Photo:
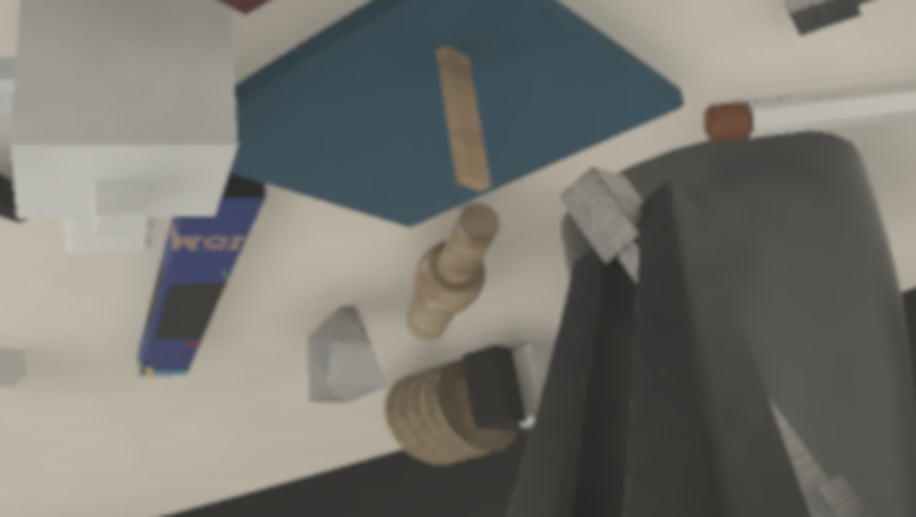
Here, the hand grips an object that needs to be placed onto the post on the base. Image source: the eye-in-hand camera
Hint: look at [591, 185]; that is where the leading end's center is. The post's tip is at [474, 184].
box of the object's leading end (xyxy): [557, 164, 624, 204]
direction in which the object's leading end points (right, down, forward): [-0.56, -0.77, 0.31]
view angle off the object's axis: 68°
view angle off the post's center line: 67°
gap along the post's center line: 7.6 mm
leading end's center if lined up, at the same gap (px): [482, 231]
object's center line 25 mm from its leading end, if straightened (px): [630, 359]
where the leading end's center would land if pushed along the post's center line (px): [581, 136]
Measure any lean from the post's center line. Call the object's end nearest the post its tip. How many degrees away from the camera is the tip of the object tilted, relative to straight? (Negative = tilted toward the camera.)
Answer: 4°
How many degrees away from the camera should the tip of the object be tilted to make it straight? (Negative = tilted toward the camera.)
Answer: -4°
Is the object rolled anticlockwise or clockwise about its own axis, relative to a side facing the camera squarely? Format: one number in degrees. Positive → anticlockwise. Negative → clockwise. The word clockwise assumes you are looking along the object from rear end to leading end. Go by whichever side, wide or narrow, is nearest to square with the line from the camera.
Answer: +17
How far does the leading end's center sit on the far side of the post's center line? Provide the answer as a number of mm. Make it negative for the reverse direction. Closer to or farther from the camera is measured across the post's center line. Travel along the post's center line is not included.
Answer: -9.4
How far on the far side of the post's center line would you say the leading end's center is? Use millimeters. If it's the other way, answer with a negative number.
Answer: -9.4
